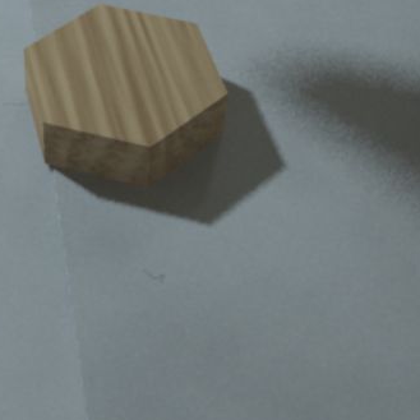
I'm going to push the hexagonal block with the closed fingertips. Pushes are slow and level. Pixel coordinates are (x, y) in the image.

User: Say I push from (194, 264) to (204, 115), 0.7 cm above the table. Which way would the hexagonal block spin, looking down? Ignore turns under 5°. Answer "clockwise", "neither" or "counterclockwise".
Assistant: counterclockwise
